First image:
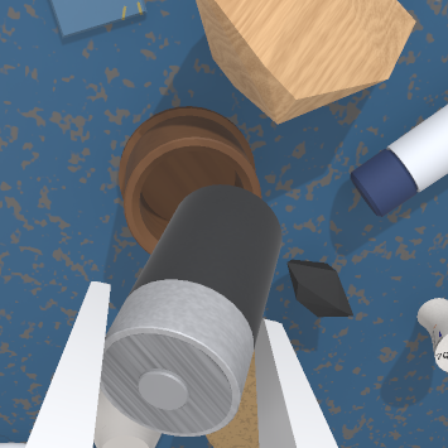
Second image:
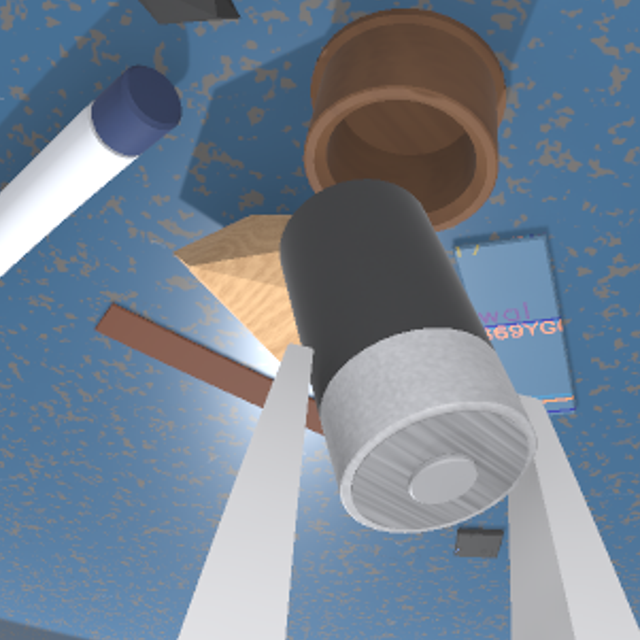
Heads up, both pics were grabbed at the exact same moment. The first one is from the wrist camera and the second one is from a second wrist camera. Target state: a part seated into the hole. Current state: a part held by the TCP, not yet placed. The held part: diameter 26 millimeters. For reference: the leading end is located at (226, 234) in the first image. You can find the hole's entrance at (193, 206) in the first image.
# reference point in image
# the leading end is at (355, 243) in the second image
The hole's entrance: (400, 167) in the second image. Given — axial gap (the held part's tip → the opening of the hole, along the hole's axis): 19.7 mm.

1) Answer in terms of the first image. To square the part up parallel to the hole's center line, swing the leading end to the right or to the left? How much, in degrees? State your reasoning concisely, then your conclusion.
Leading end at (226, 234)
50 mm back along its center line: (164, 386)
If it were straight, that would be at (264, 362)
The difference has a component of 104.6 px to the left
At about 6.03 px/mm, that's 104.6 / 6.03 = 17.3 mm
Its tail end leans asin(17.3 / 50) = 20° that way, so its leading end points to the right
Final answer: 20° left

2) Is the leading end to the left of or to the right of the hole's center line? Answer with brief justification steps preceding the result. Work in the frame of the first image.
Leading end at (226, 234), hole at (193, 206)
Gap along the axis ≈ 19.7 mm
Pushed straight in, it lands at (217, 203)
Its miss has a component of 24.0 px to the right
Scale that way ≈ 3.83 px/mm
Offset = 24.0 / 3.83 = 6.3 mm
Final answer: Right

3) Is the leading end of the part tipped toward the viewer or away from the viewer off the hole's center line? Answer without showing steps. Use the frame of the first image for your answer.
Toward

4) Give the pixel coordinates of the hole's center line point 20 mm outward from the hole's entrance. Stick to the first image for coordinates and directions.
(199, 238)

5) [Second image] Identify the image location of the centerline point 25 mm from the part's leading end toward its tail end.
(392, 342)

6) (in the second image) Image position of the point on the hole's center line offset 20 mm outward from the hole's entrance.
(392, 243)

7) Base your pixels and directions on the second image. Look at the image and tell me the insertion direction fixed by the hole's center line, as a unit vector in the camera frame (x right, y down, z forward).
[0.07, -0.80, 0.60]

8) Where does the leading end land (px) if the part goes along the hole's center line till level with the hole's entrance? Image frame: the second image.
(366, 169)
